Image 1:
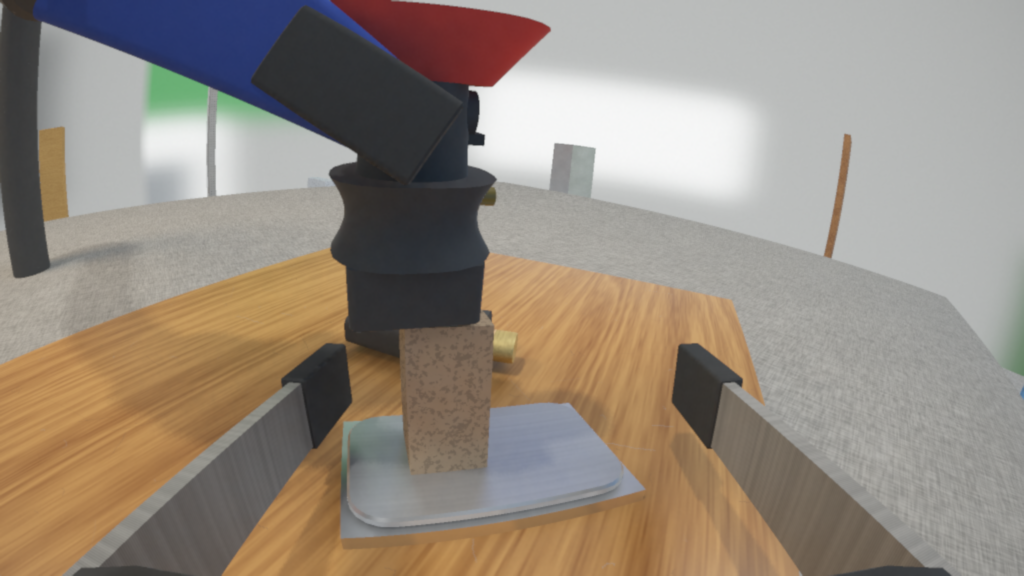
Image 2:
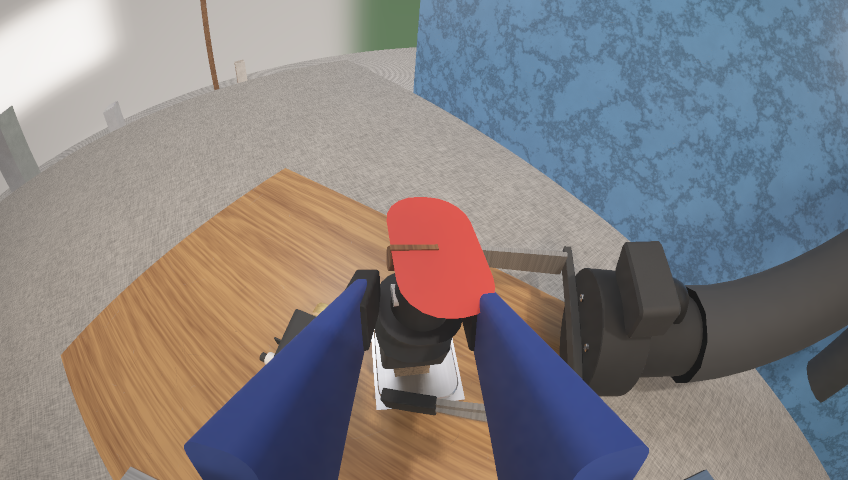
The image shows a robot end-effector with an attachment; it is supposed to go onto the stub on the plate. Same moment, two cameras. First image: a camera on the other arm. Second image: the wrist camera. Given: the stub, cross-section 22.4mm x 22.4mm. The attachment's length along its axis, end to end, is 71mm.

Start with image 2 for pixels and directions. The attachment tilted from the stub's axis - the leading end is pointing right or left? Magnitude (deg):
10 degrees left

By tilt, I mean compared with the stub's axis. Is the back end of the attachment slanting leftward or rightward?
It slants rightward.

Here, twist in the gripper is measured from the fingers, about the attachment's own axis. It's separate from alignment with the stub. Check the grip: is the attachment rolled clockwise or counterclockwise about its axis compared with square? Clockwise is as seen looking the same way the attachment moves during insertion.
Counterclockwise

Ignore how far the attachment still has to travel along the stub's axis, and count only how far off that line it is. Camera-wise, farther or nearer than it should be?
Nearer

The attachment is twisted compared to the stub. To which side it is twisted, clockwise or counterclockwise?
Counterclockwise

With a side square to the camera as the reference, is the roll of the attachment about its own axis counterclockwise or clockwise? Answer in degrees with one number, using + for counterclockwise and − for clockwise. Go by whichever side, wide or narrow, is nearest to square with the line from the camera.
+25
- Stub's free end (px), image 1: [443, 313]
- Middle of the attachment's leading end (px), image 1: [408, 298]
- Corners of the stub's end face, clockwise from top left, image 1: [398, 302], [474, 300], [494, 325], [404, 328]
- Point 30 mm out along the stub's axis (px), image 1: [446, 200]
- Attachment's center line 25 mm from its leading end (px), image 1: [410, 205]
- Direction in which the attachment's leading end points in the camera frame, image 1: [-0.11, 0.90, 0.41]
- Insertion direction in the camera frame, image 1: [-0.06, 0.97, 0.25]
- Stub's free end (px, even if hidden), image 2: [407, 327]
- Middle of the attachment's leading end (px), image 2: [408, 339]
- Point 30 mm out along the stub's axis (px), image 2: [405, 297]
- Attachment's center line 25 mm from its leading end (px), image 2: [416, 314]
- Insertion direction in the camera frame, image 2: [0.00, 0.68, 0.73]
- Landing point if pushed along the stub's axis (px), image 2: [408, 342]
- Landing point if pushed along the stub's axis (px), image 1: [408, 313]
